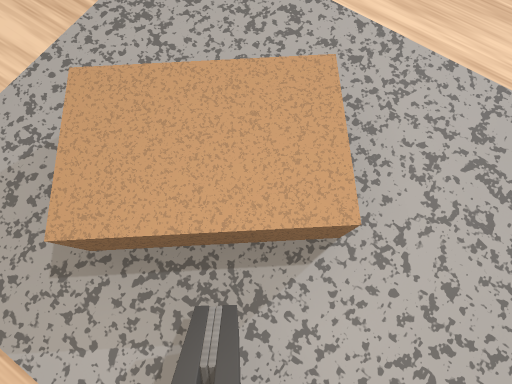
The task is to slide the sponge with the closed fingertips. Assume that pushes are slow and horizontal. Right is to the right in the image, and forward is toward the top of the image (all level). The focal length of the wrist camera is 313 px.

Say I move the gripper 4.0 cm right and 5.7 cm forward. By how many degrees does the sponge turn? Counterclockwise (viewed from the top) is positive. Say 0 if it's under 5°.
25
